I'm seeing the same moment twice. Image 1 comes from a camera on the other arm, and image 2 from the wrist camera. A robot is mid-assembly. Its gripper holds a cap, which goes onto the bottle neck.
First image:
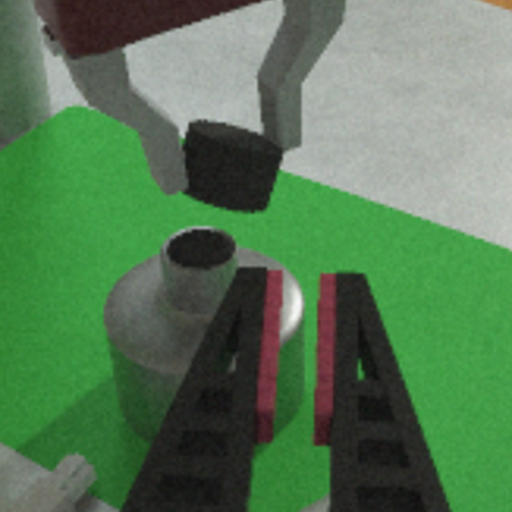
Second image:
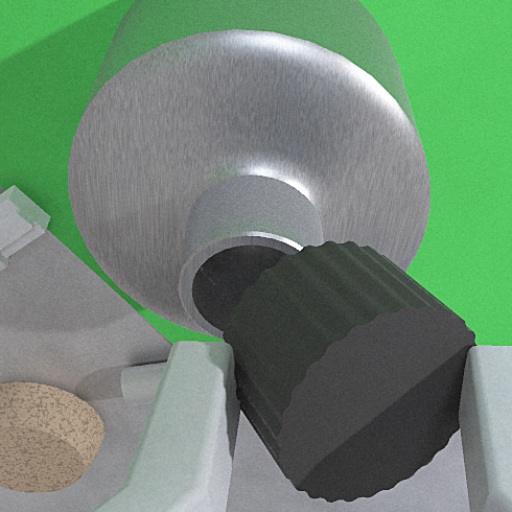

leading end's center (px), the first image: [220, 194]
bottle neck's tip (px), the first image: [198, 248]
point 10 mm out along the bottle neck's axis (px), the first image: [196, 224]
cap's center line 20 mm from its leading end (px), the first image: [236, 138]
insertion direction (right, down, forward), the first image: [0.00, 0.74, 0.68]
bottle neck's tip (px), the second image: [253, 294]
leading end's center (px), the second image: [318, 337]
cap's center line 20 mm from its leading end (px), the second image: [382, 407]
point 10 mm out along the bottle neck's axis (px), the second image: [252, 332]
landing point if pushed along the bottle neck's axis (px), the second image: [314, 274]
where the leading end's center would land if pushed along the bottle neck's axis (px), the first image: [222, 232]

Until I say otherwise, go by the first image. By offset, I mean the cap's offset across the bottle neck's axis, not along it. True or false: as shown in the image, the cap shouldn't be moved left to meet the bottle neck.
False

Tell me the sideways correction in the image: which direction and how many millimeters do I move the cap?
Left, 8.7 mm

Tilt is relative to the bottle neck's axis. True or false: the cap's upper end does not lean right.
false

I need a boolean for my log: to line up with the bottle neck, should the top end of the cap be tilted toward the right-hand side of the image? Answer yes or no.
no

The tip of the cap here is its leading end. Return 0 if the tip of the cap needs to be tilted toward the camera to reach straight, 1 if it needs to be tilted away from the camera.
1

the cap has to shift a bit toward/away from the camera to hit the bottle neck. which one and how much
toward, 7.8 mm

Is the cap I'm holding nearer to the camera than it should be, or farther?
It's farther than it should be.

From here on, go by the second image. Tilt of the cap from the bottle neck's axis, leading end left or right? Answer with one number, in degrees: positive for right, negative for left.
-24

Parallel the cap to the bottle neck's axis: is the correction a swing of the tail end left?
yes
